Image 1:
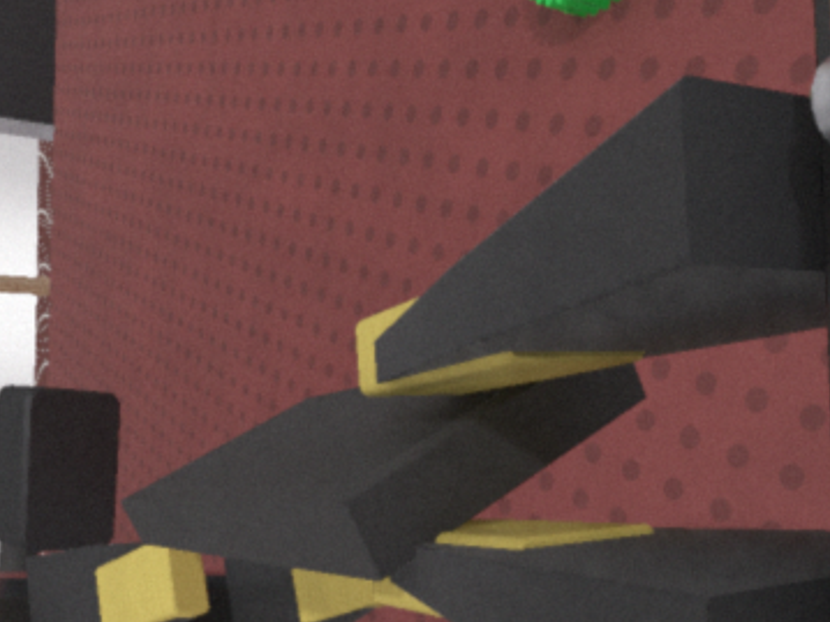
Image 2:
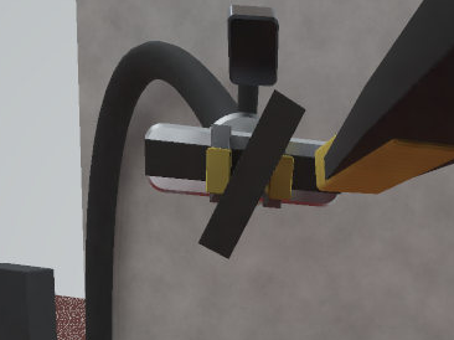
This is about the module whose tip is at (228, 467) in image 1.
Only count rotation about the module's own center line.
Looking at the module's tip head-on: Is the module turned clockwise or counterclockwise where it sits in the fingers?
clockwise
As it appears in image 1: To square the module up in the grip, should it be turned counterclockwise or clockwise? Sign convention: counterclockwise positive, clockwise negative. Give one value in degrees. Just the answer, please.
-24
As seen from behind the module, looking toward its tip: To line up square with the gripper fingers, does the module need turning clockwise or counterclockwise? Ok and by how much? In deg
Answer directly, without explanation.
clockwise, 24 degrees
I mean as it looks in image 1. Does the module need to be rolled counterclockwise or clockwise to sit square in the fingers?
clockwise
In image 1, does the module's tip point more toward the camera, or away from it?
away
